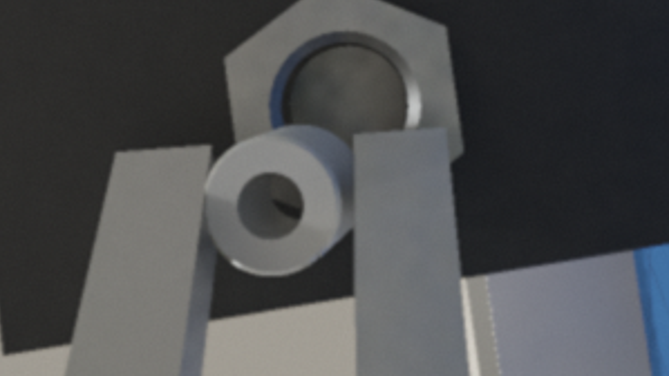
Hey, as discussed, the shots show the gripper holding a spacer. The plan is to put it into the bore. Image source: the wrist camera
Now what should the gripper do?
Swing the spacer's back end 9° to the right and 3° toward the top of the picture, pivoting on its leading end. Move the spacer 0.0055 m to the right and 0.0106 m toward the top of the picture. Then push it straight in.
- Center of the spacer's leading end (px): (300, 188)
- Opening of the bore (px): (345, 105)
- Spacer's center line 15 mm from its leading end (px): (272, 205)
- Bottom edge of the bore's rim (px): (344, 169)
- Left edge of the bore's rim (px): (280, 105)
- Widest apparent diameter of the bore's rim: 129 px
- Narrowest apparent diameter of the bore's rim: 127 px
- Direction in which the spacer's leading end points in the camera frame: [0.04, 0.02, 1.00]
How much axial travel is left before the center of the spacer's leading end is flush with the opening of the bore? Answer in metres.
Hard to tell from nearly end-on: about 0.0000 to 0.0080 m. A look from the side would settle it.
